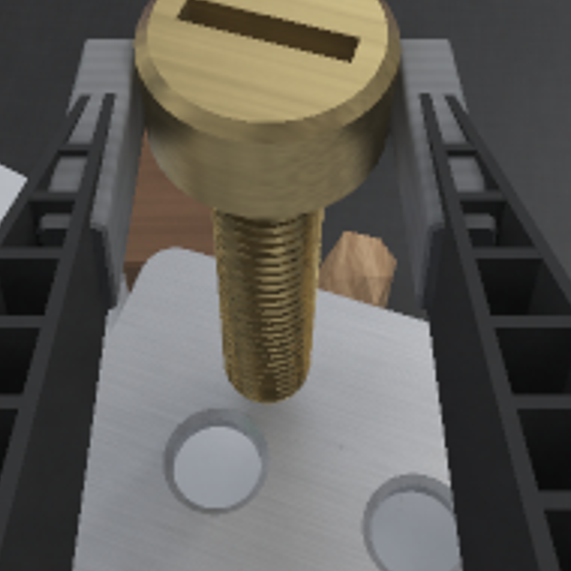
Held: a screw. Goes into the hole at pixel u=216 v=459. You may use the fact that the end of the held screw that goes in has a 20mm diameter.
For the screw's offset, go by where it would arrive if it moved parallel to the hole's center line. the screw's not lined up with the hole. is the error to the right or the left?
to the right
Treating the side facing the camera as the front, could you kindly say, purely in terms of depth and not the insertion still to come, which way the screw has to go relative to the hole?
Toward the front
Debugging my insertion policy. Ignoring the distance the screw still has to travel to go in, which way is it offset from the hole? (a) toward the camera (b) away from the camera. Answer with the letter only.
b
